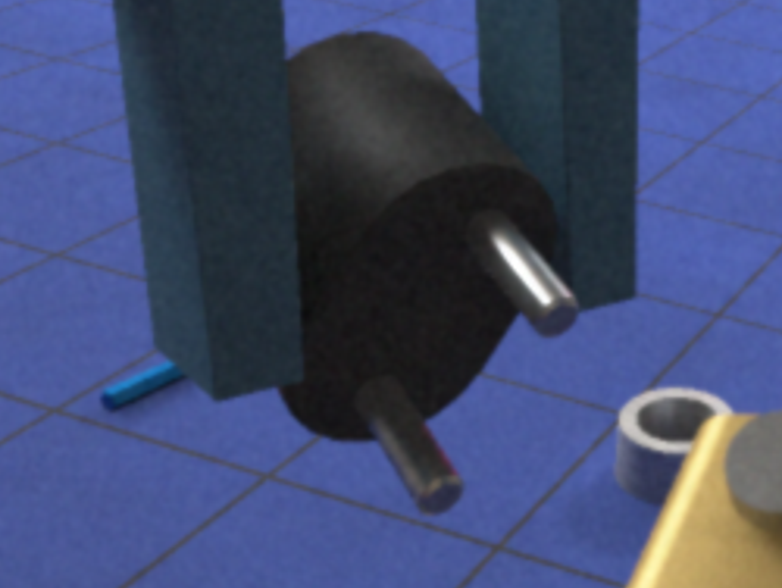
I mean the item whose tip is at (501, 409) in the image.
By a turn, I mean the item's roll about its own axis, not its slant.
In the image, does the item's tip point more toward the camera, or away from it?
toward

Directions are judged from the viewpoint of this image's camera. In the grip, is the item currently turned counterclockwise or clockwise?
clockwise

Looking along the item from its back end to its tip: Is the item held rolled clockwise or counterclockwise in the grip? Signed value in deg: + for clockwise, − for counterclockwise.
-28.3

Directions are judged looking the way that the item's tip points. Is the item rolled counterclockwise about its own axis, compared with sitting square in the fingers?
yes

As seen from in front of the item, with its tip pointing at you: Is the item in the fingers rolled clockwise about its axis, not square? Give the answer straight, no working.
yes
